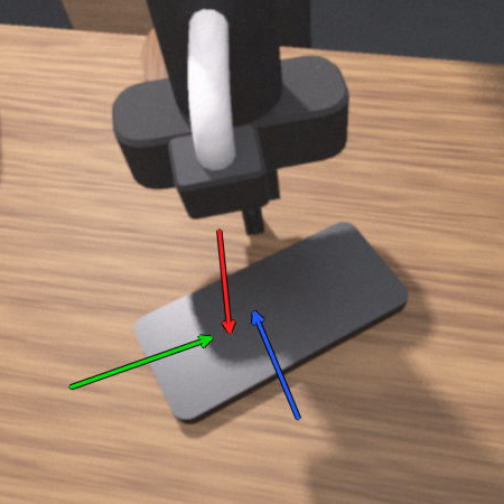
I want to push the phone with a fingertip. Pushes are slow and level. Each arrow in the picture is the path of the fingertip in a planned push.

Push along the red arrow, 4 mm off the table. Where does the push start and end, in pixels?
From [219, 231] to [229, 331]

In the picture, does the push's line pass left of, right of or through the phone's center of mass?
Left of it

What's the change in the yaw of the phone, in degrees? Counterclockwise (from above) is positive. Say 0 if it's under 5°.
29
